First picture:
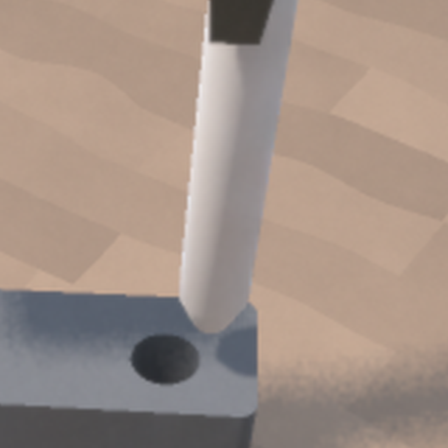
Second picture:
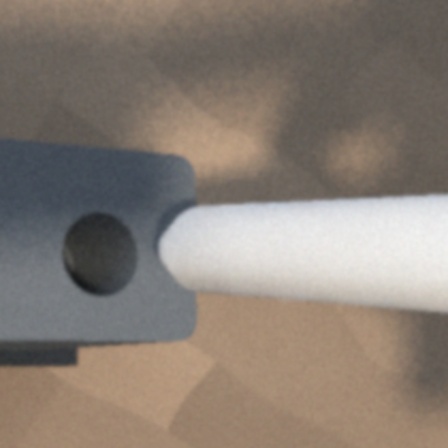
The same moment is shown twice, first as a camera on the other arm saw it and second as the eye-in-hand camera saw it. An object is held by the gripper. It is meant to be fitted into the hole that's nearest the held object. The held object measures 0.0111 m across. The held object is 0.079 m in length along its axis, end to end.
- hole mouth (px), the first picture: [165, 359]
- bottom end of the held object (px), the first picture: [210, 318]
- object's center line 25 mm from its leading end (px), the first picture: [224, 213]
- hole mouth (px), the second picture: [100, 254]
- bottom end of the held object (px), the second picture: [178, 249]
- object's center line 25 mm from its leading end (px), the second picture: [283, 251]
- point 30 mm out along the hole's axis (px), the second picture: [212, 230]
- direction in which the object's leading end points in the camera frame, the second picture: [-0.47, -0.10, 0.87]
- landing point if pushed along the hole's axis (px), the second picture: [143, 256]
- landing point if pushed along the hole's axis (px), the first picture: [205, 361]
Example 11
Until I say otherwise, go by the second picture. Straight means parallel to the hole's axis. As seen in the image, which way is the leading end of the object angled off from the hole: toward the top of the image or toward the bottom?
top
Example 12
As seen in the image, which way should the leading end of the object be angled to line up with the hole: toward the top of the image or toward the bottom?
bottom
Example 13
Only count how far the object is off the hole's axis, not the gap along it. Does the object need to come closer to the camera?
Yes.
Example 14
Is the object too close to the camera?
No.
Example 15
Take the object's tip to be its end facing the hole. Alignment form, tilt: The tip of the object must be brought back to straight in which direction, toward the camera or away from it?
The tip must be brought back 2° toward the camera.
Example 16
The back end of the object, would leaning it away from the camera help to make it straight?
Yes
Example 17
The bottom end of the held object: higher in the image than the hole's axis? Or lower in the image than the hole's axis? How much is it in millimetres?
1 mm lower
